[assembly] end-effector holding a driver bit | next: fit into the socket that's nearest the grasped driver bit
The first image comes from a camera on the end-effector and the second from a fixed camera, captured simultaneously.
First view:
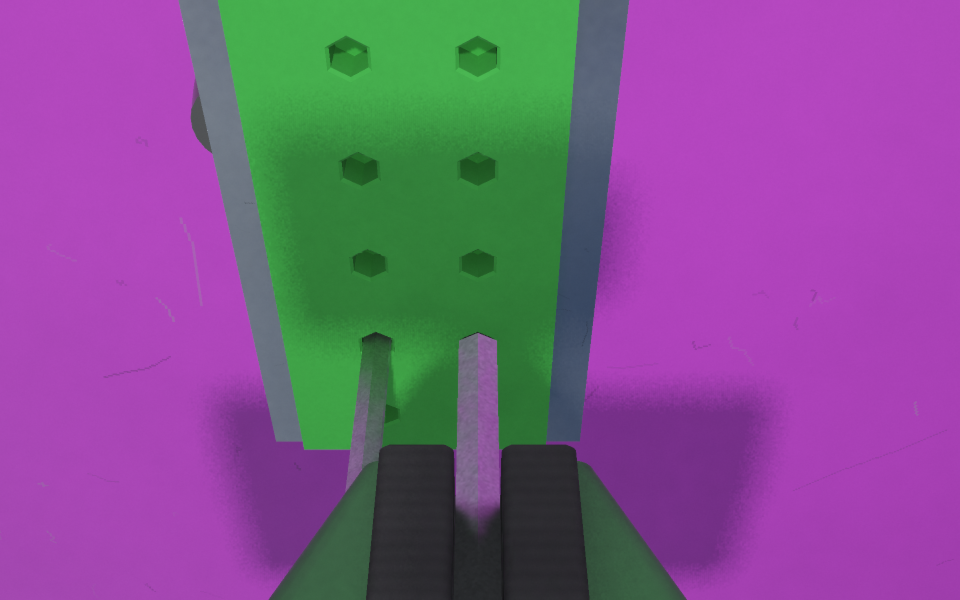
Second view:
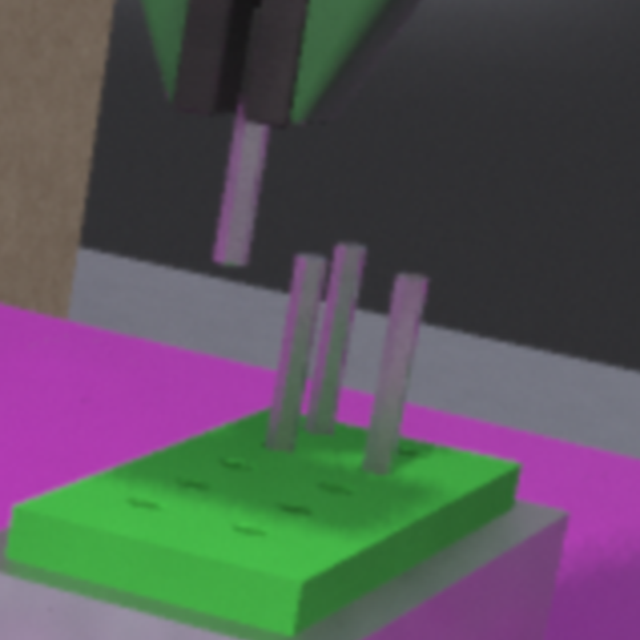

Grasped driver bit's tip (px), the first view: x=477, y=346
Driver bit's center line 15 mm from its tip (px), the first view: x=477, y=475
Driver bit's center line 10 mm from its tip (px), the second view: x=243, y=182

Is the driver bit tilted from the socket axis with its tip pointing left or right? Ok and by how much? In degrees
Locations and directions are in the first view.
0 deg
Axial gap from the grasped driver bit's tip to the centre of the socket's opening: 28.1 mm
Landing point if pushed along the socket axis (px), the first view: x=477, y=171
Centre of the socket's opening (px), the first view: x=477, y=171

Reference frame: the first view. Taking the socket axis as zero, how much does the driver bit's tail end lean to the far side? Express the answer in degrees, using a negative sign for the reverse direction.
0
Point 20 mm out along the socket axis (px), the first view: x=477, y=288
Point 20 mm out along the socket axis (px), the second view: x=219, y=327
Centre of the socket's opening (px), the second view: x=194, y=483
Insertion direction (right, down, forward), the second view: [-0.10, 0.95, 0.30]
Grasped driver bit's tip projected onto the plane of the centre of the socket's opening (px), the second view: x=194, y=483
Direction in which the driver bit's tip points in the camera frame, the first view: [0.00, -0.68, 0.73]
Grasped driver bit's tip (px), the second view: x=229, y=263
